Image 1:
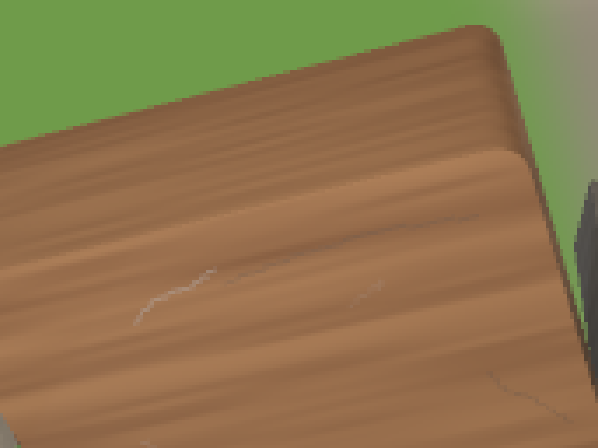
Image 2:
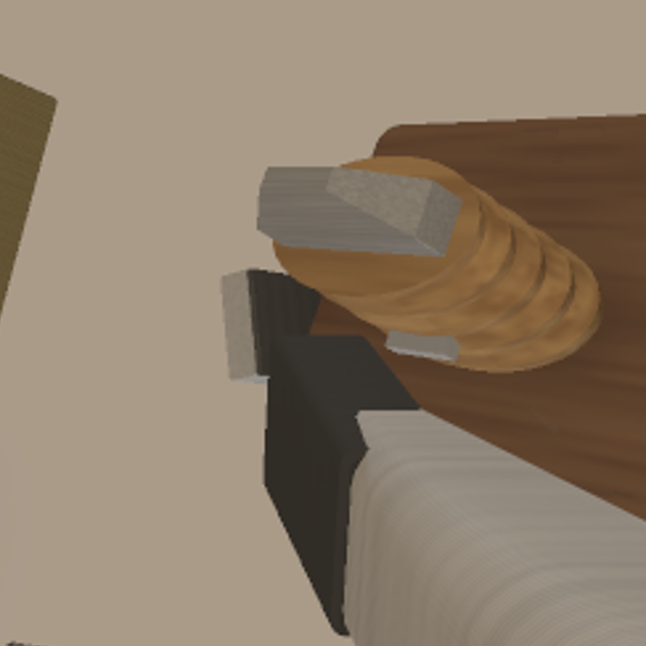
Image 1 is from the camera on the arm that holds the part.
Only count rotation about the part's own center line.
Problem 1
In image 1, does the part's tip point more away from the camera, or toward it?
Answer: away
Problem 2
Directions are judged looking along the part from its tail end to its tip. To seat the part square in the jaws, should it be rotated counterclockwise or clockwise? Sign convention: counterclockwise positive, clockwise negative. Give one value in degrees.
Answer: -17
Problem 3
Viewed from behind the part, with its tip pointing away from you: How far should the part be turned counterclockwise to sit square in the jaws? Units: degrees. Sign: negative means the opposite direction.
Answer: -17
